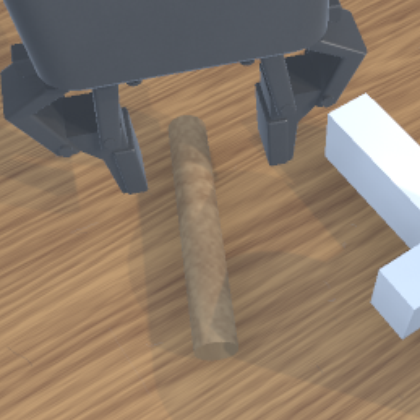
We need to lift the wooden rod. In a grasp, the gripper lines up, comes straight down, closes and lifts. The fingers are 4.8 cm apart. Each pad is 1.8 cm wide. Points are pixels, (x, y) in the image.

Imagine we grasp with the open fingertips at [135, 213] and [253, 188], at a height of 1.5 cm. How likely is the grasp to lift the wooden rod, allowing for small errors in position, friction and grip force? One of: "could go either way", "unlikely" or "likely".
unlikely
